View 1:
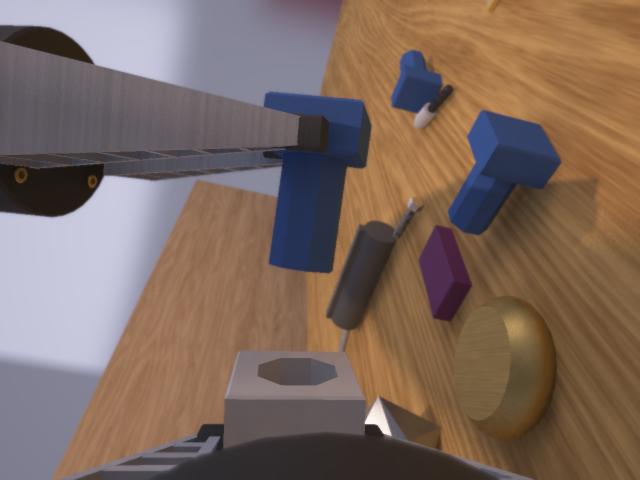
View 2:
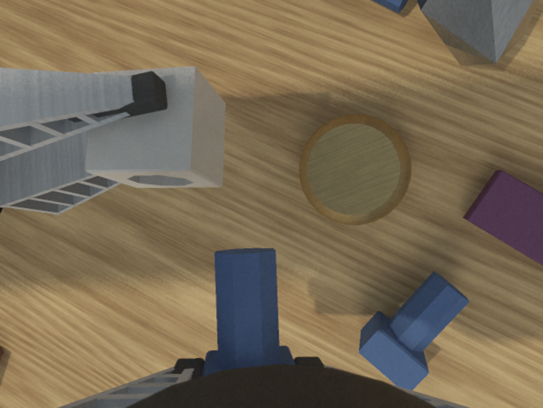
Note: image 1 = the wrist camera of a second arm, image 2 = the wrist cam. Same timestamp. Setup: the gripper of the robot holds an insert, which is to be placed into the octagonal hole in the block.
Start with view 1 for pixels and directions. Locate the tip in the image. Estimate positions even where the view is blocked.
[301, 267]
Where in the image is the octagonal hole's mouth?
[297, 370]
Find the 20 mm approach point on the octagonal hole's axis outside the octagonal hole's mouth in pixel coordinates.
[300, 291]
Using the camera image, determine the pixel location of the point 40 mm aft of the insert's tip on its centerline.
[318, 137]
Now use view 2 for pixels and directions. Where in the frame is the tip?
[245, 250]
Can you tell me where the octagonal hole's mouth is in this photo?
[161, 180]
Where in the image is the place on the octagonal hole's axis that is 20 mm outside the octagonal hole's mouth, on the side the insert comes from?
[157, 242]
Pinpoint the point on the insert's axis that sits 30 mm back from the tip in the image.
[248, 349]
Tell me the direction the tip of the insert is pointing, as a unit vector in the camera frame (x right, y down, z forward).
[-0.04, -1.00, 0.04]
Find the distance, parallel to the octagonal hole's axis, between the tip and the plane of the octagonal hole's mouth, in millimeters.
22.0 mm
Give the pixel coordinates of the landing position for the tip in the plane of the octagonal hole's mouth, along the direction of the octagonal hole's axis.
[247, 180]
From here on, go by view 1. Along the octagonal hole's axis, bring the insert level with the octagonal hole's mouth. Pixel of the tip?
[298, 338]
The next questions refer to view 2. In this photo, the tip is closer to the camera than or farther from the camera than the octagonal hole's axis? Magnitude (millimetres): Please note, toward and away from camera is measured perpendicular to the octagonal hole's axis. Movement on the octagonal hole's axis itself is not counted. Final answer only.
closer, 8.6 mm
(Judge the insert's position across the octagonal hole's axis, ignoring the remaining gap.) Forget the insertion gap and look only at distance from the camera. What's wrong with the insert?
Too close to the camera.
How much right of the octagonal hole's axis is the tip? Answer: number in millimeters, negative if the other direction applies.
27.2
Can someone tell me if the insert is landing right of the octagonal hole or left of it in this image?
It's landing right of it.
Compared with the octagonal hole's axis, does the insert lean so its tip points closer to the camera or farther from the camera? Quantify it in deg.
closer, 4.7 degrees
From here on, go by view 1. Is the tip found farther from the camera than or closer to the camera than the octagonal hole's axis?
farther
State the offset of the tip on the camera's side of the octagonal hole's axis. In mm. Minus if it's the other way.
-28.5
